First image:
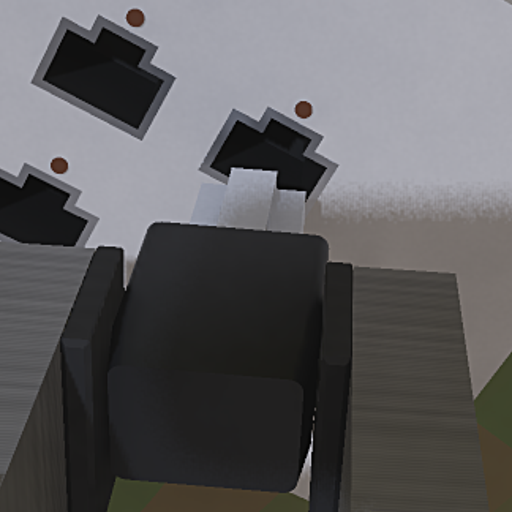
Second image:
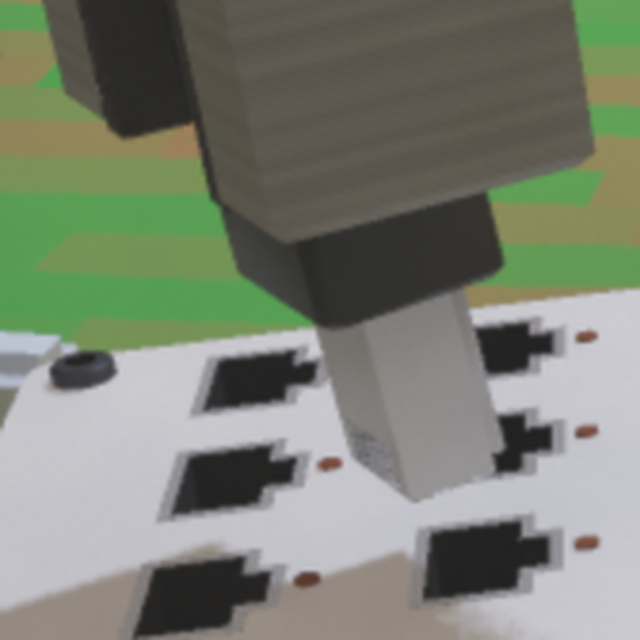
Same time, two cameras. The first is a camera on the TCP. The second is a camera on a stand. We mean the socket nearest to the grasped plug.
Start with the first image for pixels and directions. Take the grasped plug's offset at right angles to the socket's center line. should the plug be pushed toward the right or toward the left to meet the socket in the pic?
toward the right
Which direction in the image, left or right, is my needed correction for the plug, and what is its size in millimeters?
Right, 0.9 mm
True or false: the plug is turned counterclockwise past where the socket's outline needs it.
True
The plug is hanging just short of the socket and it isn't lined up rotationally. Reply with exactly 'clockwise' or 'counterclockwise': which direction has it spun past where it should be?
counterclockwise
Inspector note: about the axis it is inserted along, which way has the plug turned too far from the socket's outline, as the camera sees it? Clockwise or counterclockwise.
counterclockwise
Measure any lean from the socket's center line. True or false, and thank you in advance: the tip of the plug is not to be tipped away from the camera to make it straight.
False
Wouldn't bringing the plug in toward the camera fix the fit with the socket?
Yes
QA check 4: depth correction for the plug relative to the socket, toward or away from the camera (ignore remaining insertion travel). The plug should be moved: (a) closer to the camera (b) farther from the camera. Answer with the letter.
a
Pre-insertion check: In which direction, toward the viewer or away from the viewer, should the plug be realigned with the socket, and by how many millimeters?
Toward the viewer, 2.1 mm
